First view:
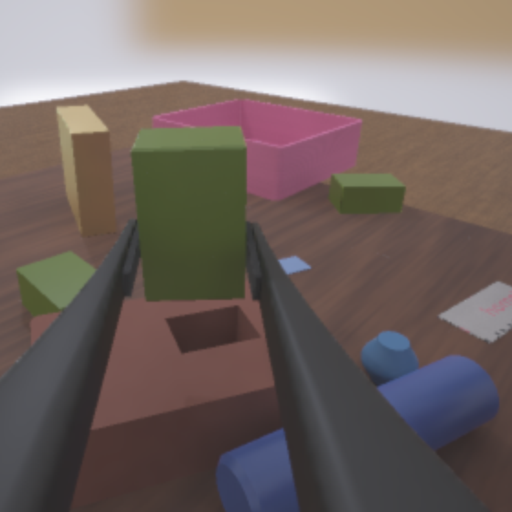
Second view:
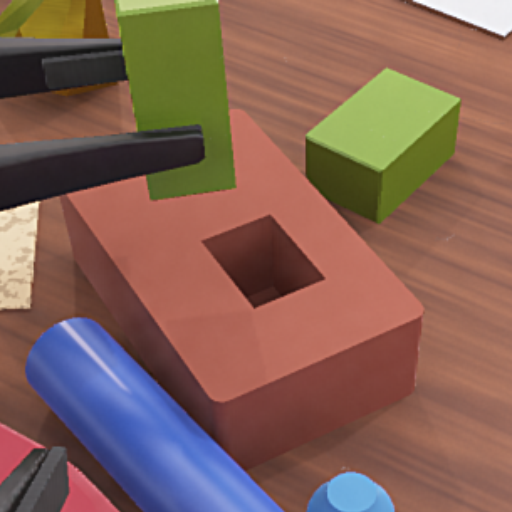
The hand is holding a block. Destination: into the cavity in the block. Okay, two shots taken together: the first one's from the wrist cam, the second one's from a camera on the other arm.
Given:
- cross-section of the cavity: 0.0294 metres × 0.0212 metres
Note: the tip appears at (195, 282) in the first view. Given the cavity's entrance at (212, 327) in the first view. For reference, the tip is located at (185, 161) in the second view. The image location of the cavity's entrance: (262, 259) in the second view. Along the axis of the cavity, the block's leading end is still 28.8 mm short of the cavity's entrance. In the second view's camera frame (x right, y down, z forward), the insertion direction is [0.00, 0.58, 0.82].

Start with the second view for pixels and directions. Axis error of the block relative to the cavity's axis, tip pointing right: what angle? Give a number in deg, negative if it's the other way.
1
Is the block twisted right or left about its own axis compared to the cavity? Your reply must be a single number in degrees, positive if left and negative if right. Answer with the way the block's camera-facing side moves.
19
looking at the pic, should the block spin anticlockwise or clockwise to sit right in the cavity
anticlockwise
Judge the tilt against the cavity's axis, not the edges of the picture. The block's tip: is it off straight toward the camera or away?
Toward, by 2°.
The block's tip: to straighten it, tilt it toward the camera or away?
Away, by 2°.
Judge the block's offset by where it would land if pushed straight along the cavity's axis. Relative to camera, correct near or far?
Near
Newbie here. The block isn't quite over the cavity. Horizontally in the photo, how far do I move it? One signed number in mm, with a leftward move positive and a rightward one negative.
-17.1 mm
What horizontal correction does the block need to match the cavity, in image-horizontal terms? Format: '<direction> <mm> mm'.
right 17.1 mm
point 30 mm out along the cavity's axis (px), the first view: (214, 254)
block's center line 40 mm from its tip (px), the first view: (190, 155)
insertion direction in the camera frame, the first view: [-0.01, 0.90, 0.45]
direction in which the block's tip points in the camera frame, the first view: [0.03, 0.89, 0.46]
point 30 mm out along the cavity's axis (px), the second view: (257, 163)
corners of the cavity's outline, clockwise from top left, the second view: (200, 240), (270, 214), (326, 278), (254, 308)
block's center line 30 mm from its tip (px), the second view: (169, 42)
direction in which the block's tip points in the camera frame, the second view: [0.02, 0.61, 0.79]
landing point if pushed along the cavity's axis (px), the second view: (196, 253)
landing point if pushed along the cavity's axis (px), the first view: (194, 357)
